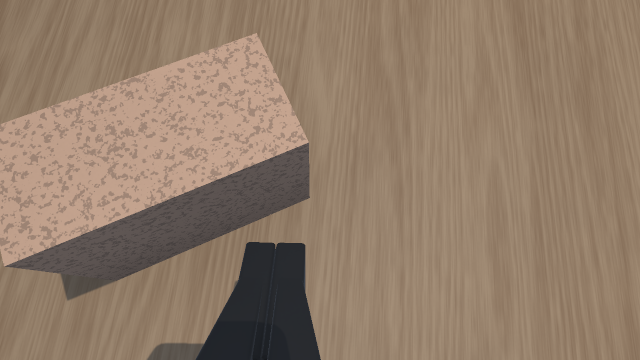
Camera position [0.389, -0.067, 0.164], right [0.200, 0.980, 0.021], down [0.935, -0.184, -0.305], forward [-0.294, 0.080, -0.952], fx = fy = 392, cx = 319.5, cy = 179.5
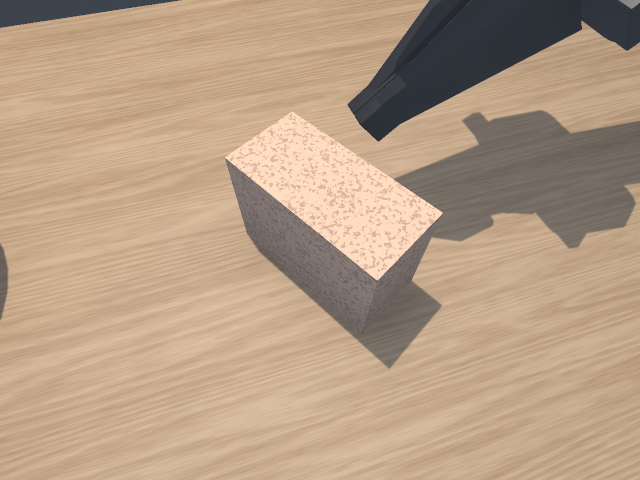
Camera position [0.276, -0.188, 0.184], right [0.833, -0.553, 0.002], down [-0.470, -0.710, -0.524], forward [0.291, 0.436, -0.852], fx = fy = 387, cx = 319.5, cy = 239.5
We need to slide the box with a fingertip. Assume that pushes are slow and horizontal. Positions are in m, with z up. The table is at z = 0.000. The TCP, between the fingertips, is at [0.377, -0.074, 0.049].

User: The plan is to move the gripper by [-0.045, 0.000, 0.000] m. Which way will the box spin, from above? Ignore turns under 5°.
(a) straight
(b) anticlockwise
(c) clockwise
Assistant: b

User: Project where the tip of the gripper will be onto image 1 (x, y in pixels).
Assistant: [252, 125]

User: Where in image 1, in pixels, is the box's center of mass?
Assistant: [178, 172]
